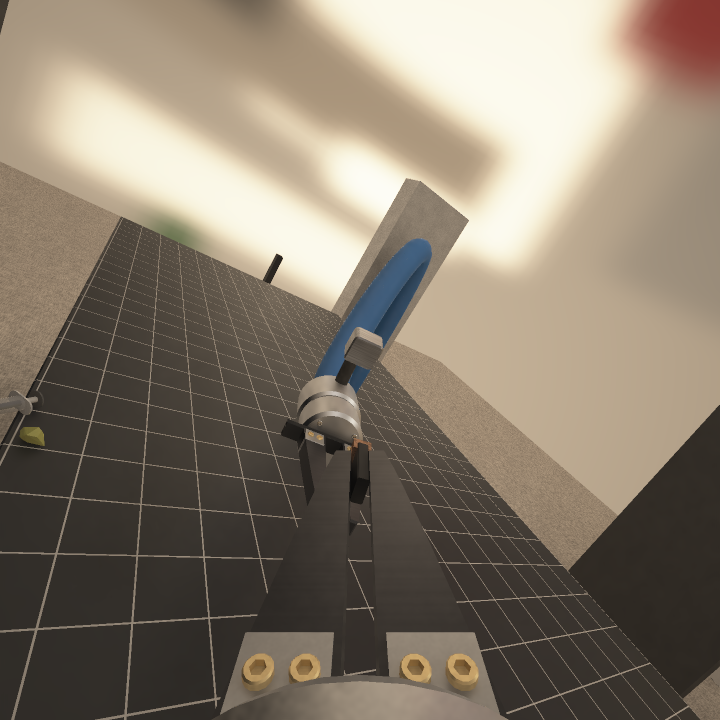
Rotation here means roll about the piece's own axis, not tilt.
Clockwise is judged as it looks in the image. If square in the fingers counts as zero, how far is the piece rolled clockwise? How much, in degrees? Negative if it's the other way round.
17
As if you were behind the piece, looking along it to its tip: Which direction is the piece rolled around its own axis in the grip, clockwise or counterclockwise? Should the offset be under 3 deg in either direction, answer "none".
clockwise
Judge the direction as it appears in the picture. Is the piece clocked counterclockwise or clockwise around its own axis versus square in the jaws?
clockwise
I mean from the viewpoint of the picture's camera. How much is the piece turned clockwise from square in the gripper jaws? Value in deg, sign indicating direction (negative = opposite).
17
